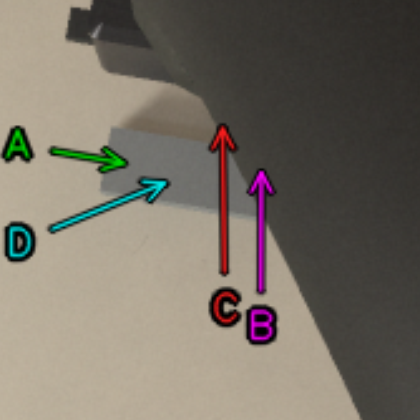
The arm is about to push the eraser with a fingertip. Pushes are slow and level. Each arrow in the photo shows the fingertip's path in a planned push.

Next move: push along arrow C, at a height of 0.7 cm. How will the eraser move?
It slides, and turns counterclockwise by about 50° (seen from above).
